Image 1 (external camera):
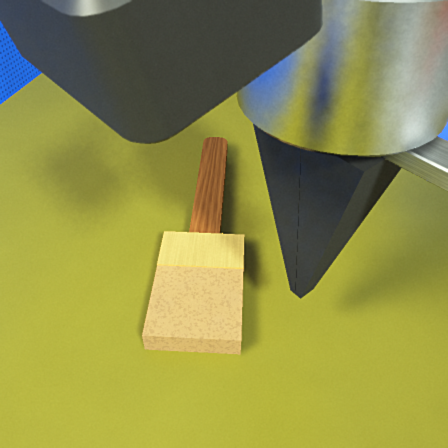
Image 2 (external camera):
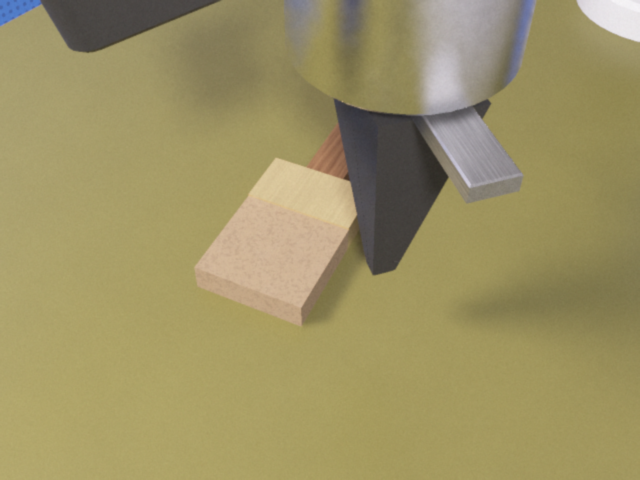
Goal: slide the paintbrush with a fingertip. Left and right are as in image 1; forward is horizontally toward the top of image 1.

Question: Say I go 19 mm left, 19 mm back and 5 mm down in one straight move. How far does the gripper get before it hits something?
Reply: All the way
